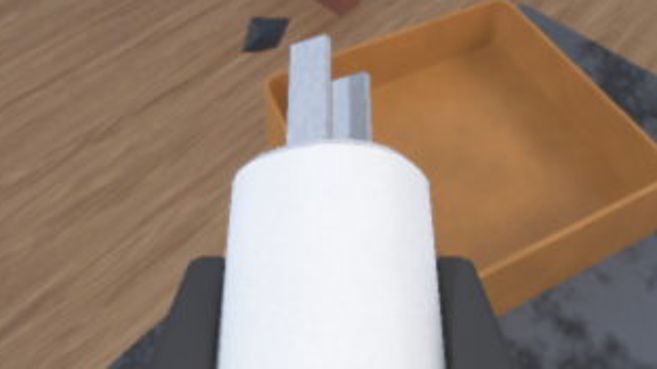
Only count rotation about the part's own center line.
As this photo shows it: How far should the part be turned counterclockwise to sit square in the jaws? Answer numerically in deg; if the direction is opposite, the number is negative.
-30.0
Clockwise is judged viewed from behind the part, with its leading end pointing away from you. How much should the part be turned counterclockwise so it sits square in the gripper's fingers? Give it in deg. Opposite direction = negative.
-30.0
